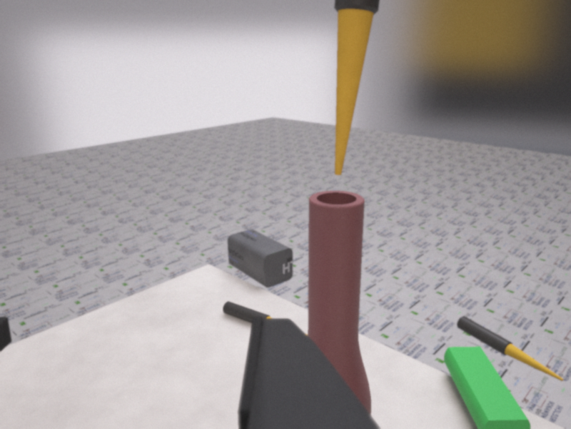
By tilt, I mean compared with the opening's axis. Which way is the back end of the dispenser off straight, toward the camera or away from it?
Away from the camera, by 7°.
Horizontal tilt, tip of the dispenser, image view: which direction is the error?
Left
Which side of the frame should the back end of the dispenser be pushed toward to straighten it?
Left
